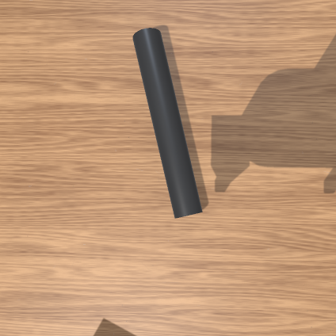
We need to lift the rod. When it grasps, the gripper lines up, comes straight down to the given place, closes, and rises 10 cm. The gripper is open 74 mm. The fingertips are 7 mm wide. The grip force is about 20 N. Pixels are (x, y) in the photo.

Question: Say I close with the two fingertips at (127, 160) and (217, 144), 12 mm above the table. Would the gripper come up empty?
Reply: No.
